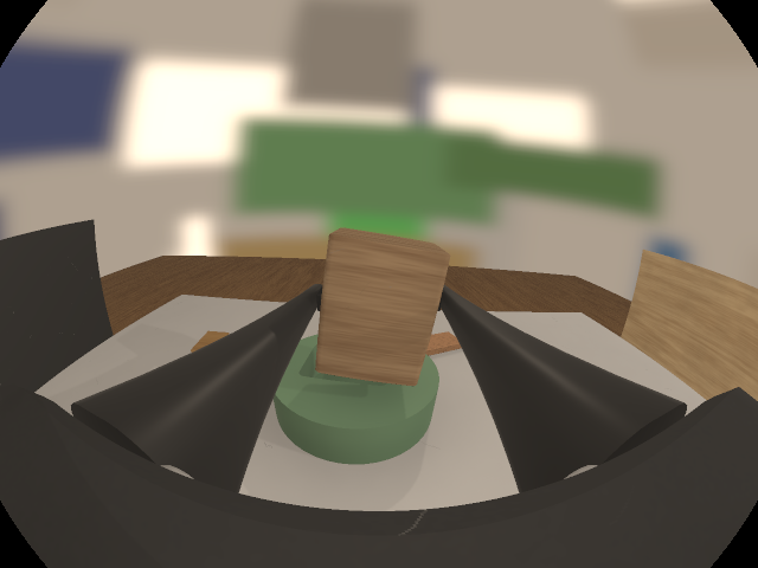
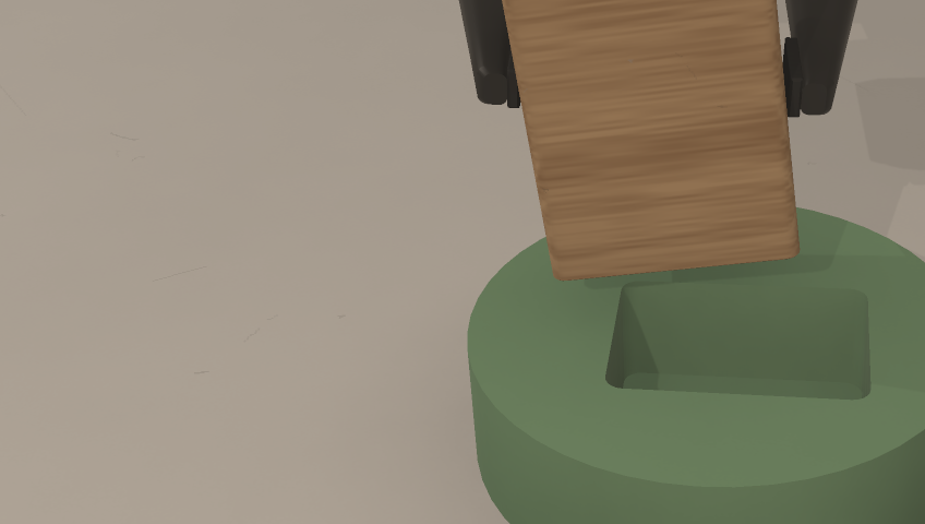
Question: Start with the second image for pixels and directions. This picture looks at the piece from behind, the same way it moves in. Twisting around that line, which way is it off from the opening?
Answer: Counterclockwise.
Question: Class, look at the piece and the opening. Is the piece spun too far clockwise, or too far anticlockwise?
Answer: anticlockwise
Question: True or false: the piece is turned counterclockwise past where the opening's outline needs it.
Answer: True
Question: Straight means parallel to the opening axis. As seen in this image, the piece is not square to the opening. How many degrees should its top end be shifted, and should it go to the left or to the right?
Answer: 6 degrees, to the right
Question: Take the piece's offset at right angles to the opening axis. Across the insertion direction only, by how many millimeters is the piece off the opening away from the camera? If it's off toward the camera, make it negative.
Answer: +19.0 mm
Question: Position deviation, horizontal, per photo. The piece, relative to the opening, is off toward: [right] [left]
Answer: Left
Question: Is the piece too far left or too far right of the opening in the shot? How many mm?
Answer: Left, 13.3 mm
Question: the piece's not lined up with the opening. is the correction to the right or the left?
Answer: to the right
